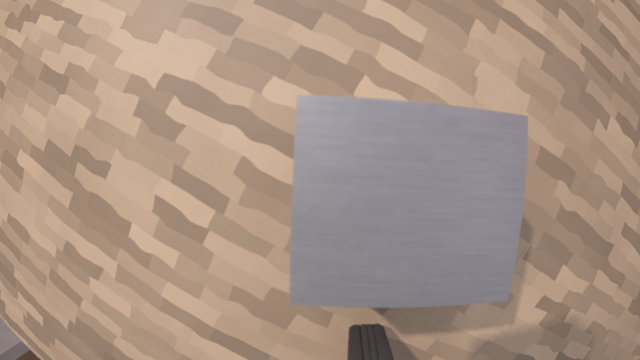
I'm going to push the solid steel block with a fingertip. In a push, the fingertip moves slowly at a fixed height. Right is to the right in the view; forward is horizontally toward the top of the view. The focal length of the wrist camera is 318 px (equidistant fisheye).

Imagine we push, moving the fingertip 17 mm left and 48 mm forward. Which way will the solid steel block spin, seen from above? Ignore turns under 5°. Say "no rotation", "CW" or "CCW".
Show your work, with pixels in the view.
The push goes from (365, 327) to (325, 215).
In the view, it goes mostly up.
The center of mass is at (392, 194). Projected to the push's height, it's at (379, 187).
The push's line passes left of the center of mass.
Pushing up, left of the center of mass, turns it clockwise.
Answer: CW

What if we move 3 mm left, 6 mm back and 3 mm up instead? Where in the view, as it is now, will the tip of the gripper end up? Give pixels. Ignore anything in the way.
(358, 343)

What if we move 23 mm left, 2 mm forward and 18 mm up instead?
(308, 348)

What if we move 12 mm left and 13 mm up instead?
(339, 344)
